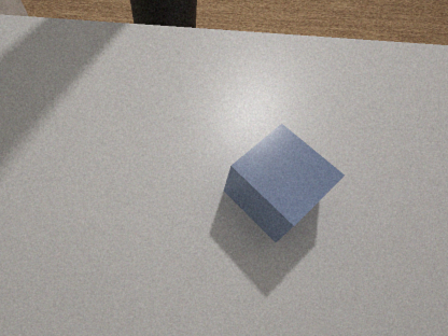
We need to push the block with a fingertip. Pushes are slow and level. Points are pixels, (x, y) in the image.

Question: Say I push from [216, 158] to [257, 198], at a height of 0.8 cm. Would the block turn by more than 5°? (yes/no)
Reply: yes
